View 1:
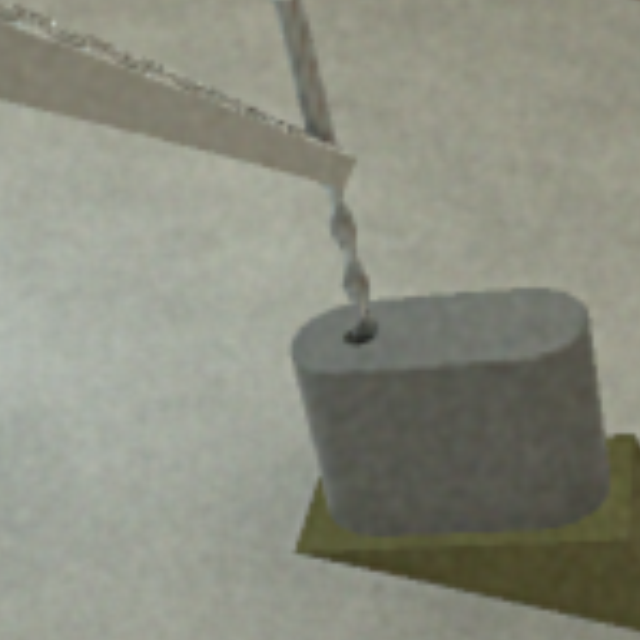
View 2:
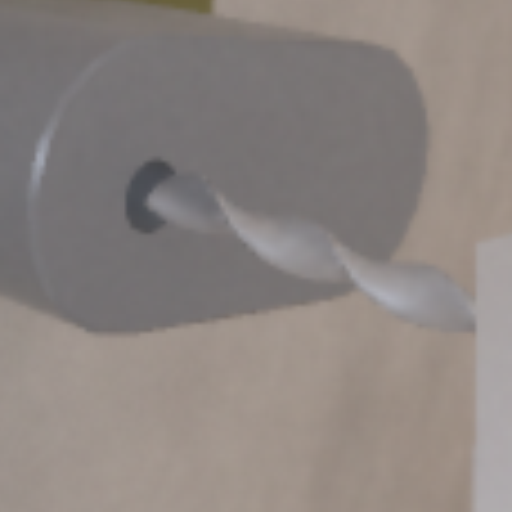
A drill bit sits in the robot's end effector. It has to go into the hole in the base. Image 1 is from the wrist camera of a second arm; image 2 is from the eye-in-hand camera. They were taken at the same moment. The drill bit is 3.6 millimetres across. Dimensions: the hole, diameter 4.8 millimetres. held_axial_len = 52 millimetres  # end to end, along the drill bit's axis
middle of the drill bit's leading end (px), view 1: (366, 332)
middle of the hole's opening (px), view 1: (360, 336)
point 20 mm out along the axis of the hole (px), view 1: (330, 208)
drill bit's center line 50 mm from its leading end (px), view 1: (289, 7)
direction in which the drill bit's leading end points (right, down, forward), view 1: [0.26, 0.71, 0.65]
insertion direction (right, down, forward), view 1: [0.26, 0.77, 0.58]
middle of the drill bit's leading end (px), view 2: (165, 190)
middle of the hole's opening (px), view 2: (152, 196)
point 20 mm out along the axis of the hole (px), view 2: (407, 270)
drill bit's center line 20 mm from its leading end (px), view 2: (420, 293)
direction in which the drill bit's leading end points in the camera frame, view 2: [-0.76, -0.27, 0.59]
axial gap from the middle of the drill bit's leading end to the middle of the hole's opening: 0.2 mm
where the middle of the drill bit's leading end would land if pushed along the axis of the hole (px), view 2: (162, 190)
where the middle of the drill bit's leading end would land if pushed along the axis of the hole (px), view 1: (366, 334)

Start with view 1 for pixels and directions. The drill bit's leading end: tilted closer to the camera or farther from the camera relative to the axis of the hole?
farther

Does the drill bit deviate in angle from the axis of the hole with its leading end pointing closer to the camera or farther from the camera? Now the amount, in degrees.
farther, 6 deg

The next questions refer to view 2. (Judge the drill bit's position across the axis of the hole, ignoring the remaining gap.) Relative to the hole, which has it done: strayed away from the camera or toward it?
away
